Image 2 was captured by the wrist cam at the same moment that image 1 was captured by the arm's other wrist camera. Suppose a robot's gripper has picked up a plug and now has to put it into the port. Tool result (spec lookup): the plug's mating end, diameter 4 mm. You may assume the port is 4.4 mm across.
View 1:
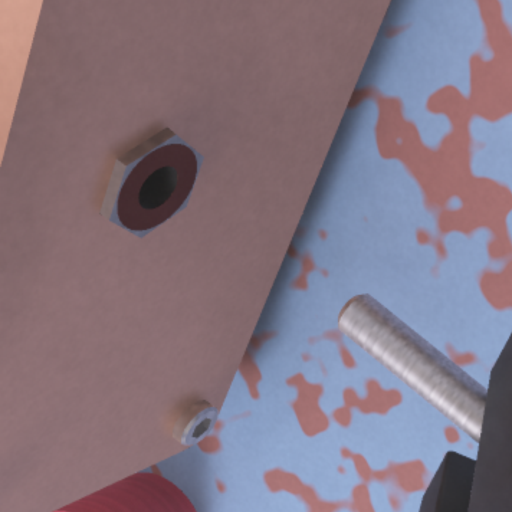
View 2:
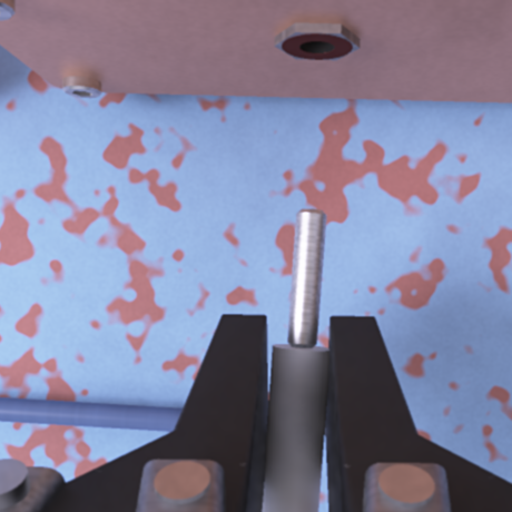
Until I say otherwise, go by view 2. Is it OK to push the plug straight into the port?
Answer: No. Swing the plug's back end 3° to the right, pivoting on its tip. Move the plug 3.0 mm toward the viewer. Then slide it straight in.
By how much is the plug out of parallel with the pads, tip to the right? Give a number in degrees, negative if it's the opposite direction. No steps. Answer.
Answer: 3
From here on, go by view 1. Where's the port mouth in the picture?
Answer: [158, 187]
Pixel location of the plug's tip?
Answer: [349, 308]
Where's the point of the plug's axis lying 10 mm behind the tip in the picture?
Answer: [437, 379]
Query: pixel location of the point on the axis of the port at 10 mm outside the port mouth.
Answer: [244, 252]
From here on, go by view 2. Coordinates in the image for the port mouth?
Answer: [317, 47]
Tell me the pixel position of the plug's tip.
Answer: [311, 210]
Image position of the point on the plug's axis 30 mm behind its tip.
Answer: [295, 436]
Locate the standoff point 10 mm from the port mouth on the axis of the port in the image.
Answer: [314, 130]
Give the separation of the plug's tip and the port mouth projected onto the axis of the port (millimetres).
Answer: 19.4 mm
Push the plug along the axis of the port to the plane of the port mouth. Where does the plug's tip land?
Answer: [315, 55]
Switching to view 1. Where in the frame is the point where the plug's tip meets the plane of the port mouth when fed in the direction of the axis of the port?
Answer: [183, 184]
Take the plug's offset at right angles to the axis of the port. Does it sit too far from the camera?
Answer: Yes.
